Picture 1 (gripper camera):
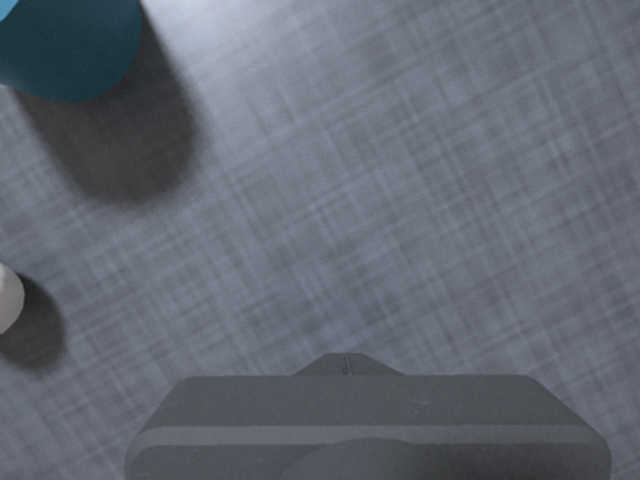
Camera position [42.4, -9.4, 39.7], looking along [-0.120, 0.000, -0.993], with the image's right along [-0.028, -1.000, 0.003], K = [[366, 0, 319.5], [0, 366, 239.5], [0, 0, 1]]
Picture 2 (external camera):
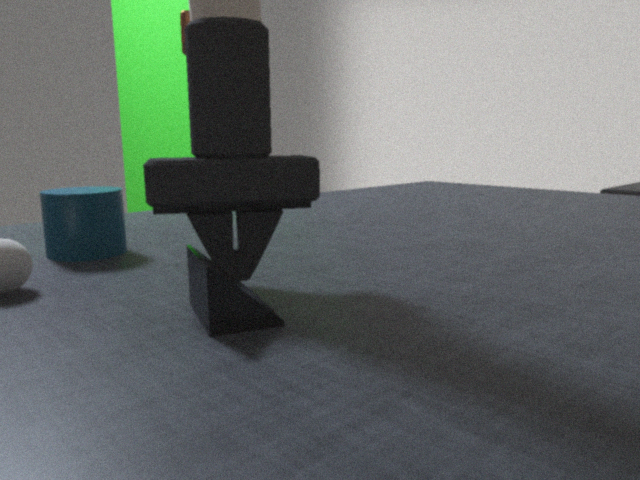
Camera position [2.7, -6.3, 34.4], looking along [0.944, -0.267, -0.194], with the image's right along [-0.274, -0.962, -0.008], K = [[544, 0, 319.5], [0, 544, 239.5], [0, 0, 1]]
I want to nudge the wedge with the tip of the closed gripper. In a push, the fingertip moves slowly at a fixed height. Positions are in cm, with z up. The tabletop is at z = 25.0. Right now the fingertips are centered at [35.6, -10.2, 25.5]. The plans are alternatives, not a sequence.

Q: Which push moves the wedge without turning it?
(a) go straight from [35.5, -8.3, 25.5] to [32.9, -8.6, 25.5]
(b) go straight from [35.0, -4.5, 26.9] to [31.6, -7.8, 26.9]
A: (a)
